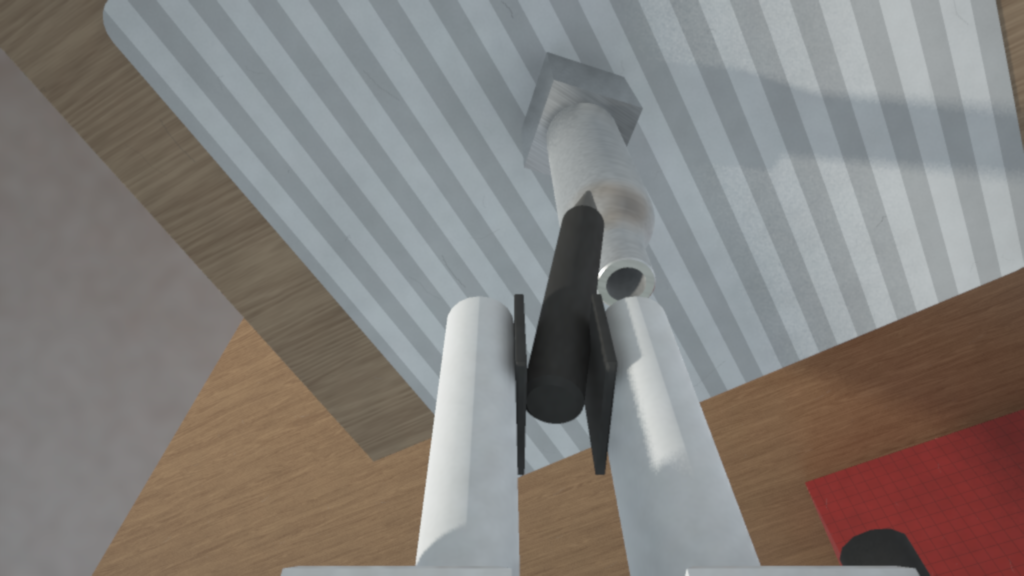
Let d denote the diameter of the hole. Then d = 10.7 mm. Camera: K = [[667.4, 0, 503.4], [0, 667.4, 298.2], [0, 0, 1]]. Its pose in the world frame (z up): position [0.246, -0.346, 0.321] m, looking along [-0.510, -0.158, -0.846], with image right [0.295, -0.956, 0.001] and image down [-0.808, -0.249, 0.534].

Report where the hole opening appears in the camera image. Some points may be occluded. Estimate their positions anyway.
(626, 284)
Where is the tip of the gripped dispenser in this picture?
(588, 193)
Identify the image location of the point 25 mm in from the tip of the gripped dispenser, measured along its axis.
(580, 240)
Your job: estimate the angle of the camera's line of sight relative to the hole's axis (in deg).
33 degrees
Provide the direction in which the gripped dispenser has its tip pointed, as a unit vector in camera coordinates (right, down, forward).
[0.17, -0.53, 0.83]
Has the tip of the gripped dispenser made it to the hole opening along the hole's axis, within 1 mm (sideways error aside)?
yes
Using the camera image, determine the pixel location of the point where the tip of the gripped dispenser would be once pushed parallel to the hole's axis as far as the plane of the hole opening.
(588, 192)
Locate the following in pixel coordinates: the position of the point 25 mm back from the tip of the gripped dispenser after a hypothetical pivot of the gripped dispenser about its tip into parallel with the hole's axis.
(600, 240)
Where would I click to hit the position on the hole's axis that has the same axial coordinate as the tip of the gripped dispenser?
(626, 285)
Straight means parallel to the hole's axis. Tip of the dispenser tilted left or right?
Right
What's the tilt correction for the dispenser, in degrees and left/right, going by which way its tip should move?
10° left
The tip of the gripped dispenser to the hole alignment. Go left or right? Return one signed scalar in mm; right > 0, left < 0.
2.8
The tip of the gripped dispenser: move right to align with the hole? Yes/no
yes
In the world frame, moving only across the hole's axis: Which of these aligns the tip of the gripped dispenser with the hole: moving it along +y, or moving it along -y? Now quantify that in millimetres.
-y, 19.1 mm
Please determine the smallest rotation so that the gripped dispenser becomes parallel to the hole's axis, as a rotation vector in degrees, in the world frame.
[10, 3, 0]
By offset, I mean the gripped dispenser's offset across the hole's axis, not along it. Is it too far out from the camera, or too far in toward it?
Too far in toward the camera, 28.8 mm.
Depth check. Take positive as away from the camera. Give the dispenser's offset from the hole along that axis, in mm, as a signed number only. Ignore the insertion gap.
-28.8
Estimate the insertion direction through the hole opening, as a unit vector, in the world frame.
[0.00, 0.00, -1.00]
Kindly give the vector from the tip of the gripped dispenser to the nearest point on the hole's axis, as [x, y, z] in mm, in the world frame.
[-21.7, -19.1, 0.0]
